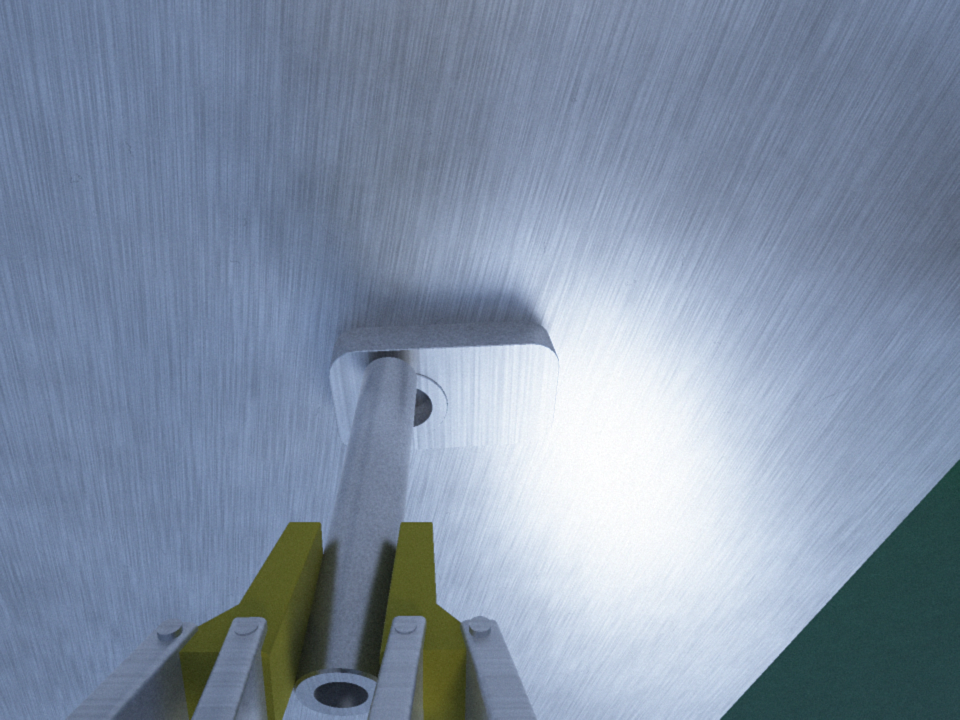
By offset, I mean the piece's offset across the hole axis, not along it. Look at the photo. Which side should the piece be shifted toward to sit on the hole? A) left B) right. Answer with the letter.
B
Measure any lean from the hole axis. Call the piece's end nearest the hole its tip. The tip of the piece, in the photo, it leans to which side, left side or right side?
right
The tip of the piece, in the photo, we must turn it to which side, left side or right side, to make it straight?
left
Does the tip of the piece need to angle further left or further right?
Further left
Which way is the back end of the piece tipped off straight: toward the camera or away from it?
The back end is tipped away from the camera.
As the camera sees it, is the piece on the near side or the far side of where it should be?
the near side
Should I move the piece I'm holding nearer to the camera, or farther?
I should move it farther.
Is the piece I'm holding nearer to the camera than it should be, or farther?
It's nearer than it should be.
